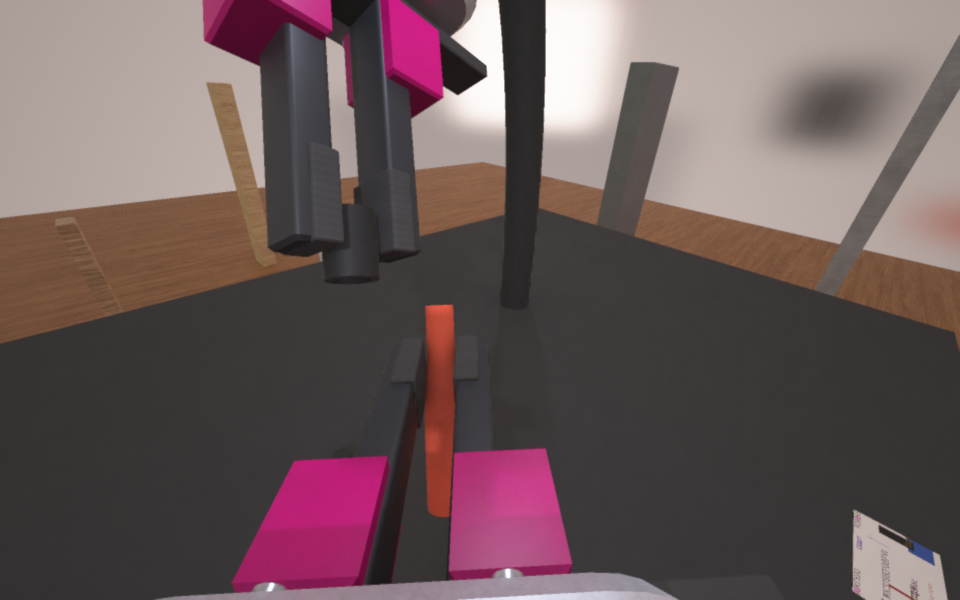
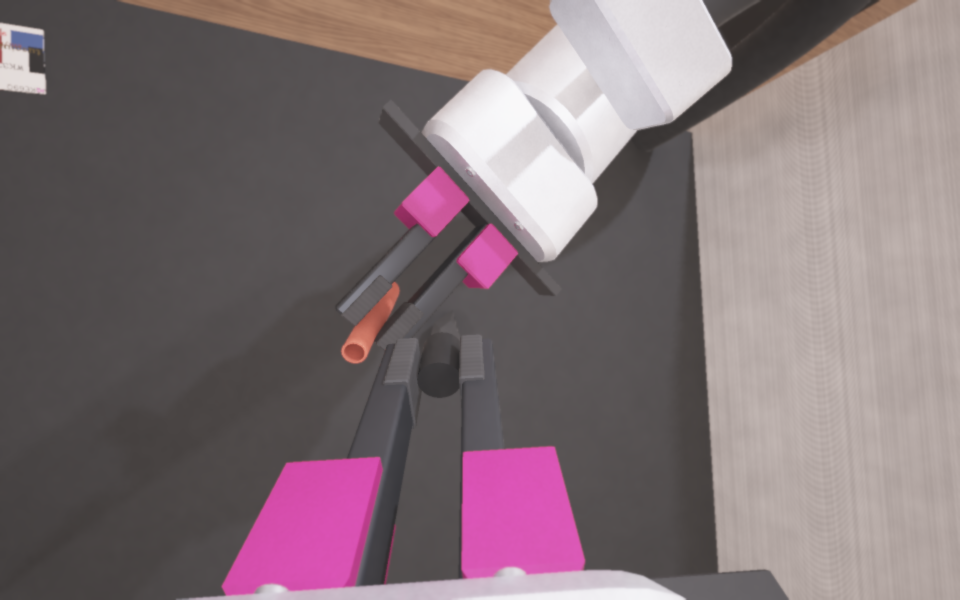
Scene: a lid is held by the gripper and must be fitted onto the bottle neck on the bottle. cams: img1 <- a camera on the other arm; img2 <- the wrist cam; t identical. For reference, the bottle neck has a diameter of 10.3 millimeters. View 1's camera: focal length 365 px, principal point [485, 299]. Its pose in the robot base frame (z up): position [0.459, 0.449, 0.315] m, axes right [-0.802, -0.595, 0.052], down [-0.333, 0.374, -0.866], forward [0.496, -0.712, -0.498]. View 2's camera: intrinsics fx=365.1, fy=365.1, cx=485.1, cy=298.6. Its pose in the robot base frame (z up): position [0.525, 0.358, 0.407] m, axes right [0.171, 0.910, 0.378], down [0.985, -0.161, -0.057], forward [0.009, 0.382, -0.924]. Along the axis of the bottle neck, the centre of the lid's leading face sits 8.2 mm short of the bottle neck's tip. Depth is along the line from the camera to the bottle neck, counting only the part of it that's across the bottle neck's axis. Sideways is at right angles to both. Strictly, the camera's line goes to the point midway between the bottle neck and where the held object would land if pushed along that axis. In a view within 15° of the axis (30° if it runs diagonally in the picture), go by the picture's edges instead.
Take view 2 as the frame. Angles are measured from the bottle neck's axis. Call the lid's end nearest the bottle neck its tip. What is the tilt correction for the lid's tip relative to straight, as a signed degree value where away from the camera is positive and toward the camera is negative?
+4°
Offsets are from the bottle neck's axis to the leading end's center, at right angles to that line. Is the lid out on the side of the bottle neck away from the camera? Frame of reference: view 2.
No
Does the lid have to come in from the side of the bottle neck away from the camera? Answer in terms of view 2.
No
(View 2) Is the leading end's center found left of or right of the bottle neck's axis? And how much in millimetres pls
Right, 33 mm
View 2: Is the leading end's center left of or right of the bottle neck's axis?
Right
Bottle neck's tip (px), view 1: [439, 305]
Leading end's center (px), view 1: [352, 280]
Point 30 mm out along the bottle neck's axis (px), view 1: [436, 225]
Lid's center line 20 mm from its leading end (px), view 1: [348, 212]
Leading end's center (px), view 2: [442, 348]
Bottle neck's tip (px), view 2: [354, 352]
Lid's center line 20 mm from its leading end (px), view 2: [439, 380]
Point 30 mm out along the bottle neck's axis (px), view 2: [330, 397]
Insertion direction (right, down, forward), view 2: [-0.06, -0.37, 0.93]
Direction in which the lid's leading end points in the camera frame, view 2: [-0.05, -0.44, 0.90]
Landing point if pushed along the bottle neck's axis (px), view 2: [443, 338]
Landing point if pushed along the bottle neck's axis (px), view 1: [353, 309]
